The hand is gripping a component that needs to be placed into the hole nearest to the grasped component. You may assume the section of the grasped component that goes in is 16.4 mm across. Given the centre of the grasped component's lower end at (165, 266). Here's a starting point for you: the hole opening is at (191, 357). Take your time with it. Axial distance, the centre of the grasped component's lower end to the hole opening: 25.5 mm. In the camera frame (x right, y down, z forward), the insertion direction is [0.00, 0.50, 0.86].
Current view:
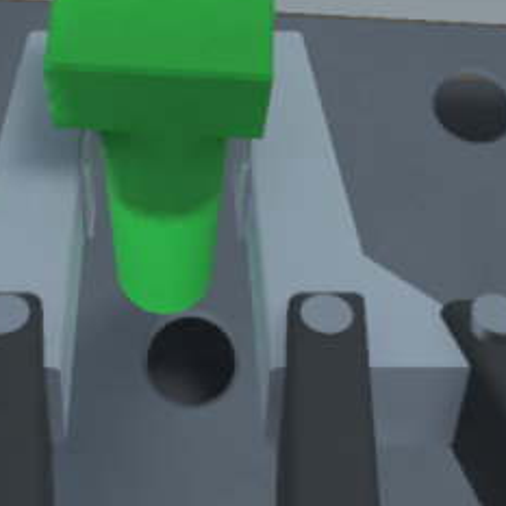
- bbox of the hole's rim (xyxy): [147, 314, 235, 403]
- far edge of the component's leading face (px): (167, 221)
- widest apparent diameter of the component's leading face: 96 px
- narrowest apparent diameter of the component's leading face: 92 px
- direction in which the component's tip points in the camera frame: [0.00, 0.50, 0.86]
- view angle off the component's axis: 19°
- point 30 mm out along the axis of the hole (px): (195, 309)
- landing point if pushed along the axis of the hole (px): (164, 311)
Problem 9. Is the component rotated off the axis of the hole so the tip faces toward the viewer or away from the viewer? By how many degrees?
0°
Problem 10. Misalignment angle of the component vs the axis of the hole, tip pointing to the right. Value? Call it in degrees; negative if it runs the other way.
0
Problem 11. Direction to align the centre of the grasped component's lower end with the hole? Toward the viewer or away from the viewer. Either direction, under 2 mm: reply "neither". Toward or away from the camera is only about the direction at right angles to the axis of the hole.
toward
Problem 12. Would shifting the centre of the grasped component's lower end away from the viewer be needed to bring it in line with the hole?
no
